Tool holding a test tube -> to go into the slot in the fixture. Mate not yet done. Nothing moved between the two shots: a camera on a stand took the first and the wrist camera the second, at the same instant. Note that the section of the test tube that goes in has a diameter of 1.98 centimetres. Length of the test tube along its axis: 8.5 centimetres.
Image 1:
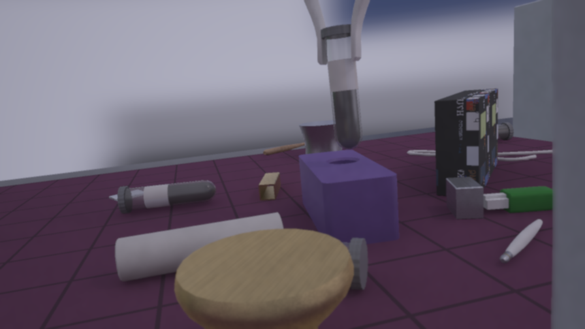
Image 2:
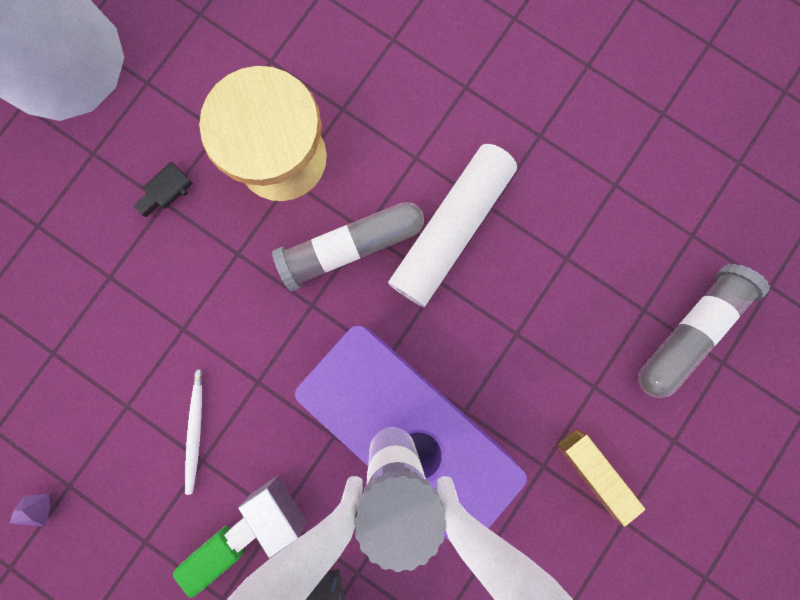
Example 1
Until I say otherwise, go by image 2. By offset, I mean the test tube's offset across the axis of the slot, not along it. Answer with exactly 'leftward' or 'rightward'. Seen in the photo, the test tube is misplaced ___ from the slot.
leftward
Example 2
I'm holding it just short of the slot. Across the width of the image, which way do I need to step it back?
To the right.
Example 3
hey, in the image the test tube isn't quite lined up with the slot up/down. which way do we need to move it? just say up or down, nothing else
down
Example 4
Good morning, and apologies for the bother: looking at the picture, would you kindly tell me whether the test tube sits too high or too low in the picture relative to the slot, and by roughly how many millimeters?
Too high, by 8 mm
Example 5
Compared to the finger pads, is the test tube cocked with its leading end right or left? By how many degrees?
3 degrees left
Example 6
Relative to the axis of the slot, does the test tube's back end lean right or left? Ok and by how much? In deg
3 degrees right
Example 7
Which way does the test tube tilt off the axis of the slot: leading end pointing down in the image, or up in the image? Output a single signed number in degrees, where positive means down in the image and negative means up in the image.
0
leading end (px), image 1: (349, 149)
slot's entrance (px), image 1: (342, 160)
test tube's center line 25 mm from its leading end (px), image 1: (346, 114)
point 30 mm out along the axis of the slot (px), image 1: (340, 121)
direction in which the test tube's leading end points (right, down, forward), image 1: [0.12, 0.98, 0.15]
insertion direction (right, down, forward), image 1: [0.09, 0.98, 0.19]
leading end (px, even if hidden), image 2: (391, 445)
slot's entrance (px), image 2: (418, 457)
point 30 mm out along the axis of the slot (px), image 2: (421, 476)
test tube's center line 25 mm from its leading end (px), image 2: (393, 460)
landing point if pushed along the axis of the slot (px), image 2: (392, 439)
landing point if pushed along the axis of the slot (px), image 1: (350, 163)
